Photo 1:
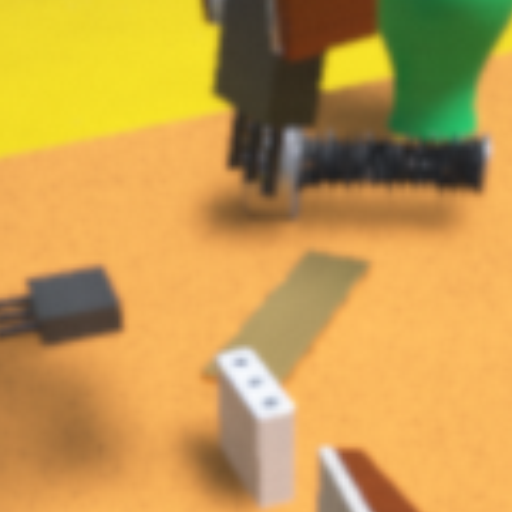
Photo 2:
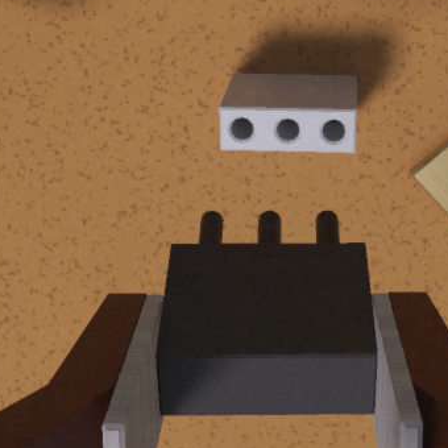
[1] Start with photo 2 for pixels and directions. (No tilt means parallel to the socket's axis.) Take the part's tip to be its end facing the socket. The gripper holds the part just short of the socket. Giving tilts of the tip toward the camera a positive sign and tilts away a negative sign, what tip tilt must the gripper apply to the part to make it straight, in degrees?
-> -11°
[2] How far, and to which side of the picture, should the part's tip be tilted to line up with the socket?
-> 6° to the right
